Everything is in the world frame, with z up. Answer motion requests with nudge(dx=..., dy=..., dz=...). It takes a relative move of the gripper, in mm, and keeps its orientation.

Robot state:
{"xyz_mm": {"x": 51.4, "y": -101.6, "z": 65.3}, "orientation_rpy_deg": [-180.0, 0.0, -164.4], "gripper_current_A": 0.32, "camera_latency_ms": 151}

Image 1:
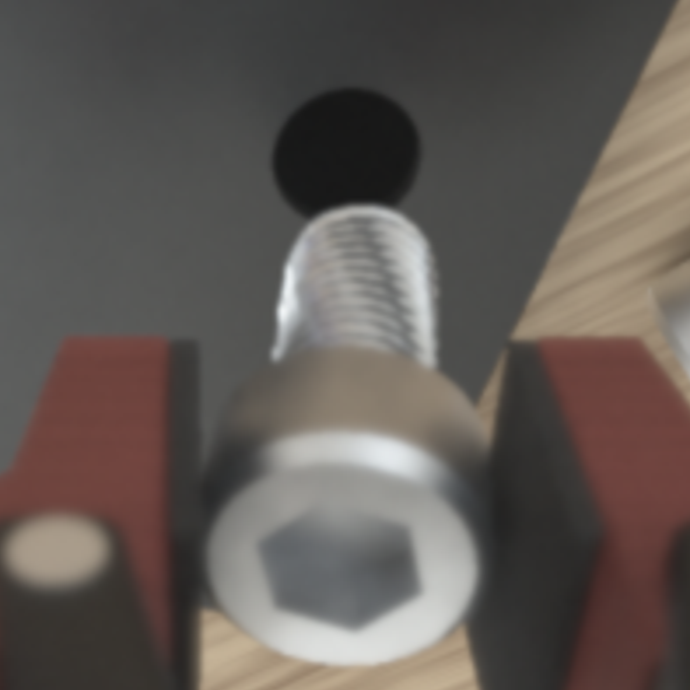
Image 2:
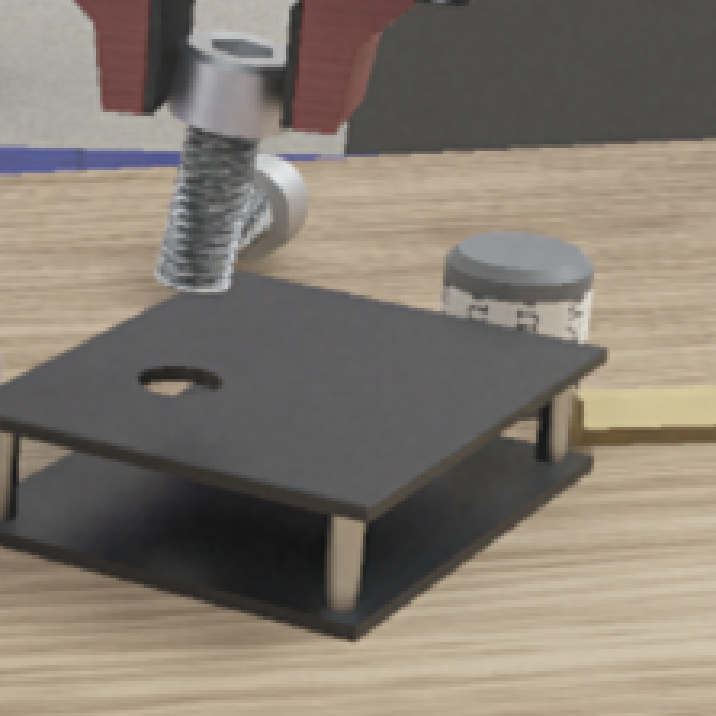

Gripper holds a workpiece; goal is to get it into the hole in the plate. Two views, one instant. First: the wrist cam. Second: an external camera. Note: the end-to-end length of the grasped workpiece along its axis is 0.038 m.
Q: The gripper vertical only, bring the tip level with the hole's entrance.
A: nudge(dx=0.0, dy=0.0, dz=-15.4)
